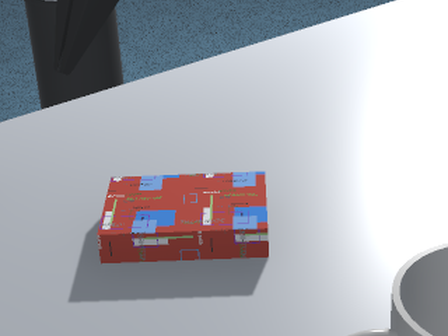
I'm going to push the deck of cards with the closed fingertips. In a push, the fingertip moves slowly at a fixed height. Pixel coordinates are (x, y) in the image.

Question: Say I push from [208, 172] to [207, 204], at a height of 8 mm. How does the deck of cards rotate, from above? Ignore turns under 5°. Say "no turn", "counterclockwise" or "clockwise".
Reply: clockwise
